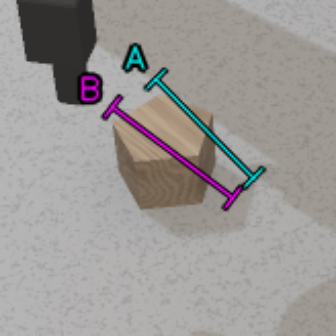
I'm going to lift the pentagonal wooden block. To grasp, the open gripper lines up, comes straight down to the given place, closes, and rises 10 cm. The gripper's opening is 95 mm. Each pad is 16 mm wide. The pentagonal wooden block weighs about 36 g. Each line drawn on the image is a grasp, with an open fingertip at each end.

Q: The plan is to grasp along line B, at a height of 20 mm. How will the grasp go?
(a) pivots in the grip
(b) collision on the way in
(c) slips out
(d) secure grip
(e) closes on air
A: d
